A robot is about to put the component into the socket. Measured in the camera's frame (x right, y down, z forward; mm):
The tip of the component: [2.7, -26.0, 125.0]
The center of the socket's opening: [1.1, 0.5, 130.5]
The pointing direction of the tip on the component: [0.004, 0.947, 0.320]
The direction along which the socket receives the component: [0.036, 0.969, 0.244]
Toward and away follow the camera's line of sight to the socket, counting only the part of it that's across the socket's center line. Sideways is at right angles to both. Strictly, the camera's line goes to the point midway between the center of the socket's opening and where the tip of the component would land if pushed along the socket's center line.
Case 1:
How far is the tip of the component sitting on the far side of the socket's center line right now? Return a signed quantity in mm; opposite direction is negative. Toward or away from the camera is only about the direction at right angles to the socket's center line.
1

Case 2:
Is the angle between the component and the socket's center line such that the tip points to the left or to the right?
Left

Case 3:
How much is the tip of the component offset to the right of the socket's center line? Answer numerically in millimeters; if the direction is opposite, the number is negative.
3

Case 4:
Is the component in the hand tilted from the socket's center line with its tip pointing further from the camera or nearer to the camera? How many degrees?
Further, 5°
